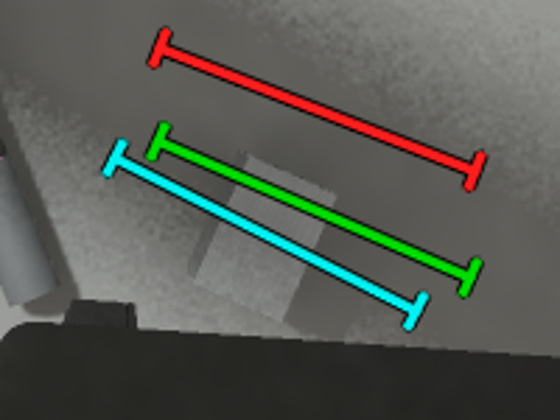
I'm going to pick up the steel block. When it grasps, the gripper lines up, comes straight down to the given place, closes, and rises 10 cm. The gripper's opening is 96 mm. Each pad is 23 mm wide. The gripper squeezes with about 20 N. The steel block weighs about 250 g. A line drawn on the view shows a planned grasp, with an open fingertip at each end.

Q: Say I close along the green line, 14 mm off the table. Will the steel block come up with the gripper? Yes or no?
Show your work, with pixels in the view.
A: Open fingertips: [158, 141] and [469, 277]
Way in: clear.
The fingers overlap it by 20 mm from their tips.
Width at the pads: 26 mm
Once gripped, the pads press on it head-on.
Weight: about 250 g
Center of mass: [259, 232], 12 mm horizontally from the middle of where it's gripped
The pads can hold that.
Answer: Yes
